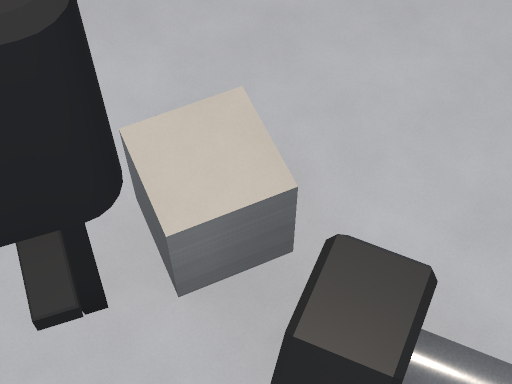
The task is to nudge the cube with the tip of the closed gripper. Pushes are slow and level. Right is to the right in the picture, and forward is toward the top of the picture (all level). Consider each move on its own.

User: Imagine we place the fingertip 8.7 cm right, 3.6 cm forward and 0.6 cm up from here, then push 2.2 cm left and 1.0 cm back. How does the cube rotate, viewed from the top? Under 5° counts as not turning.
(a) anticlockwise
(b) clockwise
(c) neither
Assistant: b

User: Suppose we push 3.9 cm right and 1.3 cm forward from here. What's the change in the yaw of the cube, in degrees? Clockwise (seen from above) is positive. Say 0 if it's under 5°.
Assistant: -18

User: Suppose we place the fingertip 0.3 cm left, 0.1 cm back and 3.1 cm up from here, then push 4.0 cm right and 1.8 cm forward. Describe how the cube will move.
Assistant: It slides, and turns counterclockwise by about 15° (seen from above).

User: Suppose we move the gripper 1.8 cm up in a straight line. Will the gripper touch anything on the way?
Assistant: No.

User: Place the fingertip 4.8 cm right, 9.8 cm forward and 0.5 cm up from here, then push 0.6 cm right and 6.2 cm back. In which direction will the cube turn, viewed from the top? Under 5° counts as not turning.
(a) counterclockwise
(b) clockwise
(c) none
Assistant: b

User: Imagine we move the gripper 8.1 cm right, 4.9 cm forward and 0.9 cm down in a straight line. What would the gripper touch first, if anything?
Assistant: The cube

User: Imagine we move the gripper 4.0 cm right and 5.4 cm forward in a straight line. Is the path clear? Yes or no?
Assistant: No

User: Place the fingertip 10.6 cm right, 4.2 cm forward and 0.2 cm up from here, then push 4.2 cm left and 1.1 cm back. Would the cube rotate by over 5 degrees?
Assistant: Yes.

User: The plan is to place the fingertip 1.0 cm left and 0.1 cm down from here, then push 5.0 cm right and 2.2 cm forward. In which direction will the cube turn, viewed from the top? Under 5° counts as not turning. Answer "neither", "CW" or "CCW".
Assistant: CCW
